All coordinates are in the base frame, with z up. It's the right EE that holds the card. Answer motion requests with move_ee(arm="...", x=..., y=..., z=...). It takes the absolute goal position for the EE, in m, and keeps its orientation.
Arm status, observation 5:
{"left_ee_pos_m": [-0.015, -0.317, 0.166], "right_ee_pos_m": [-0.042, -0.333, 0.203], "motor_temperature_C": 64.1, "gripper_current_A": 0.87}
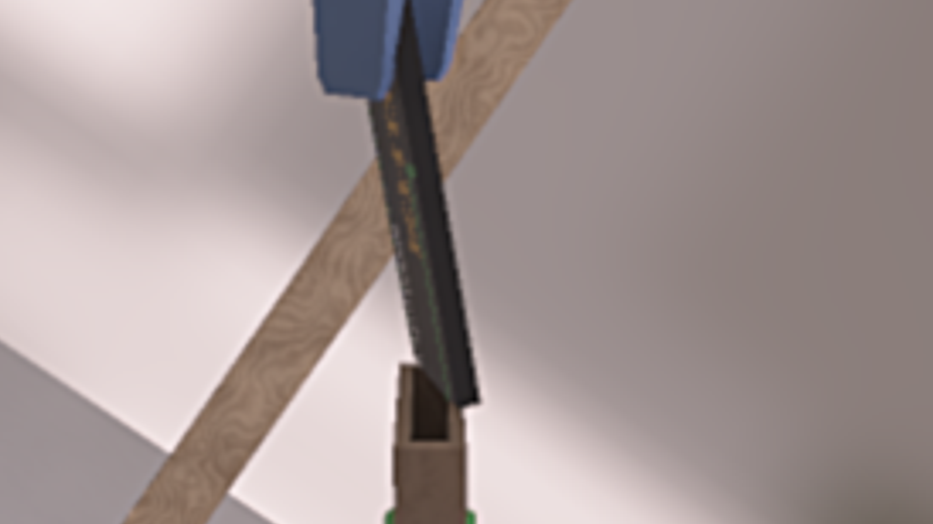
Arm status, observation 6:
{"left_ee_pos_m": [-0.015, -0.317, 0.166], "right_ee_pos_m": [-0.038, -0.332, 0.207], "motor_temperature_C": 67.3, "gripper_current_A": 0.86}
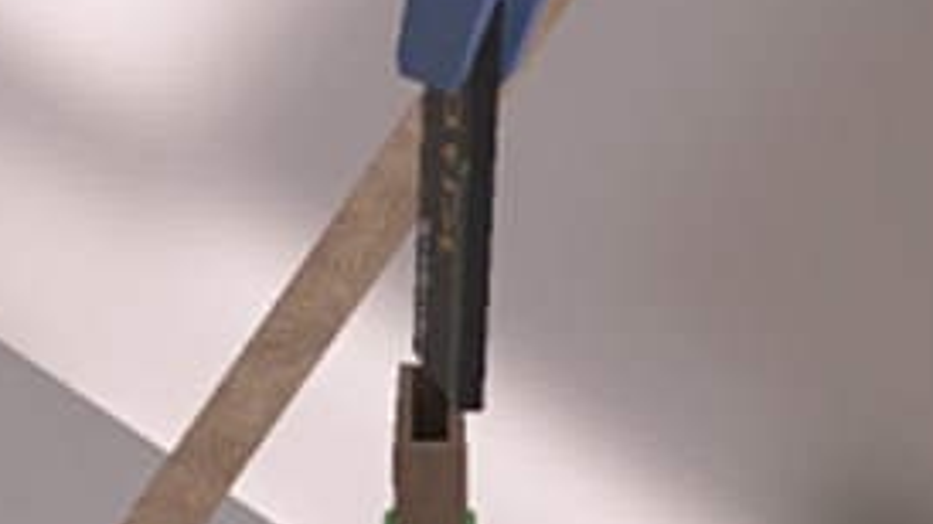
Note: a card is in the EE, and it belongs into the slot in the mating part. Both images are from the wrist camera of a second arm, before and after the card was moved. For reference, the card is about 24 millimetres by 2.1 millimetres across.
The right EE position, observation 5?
[-0.042, -0.333, 0.203]
